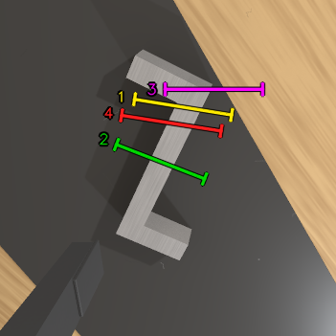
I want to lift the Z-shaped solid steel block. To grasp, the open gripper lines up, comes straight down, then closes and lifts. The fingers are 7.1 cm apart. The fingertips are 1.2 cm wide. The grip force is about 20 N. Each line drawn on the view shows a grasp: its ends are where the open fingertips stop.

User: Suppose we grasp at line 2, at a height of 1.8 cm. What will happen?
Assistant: It's held firmly, and lifts cleanly.
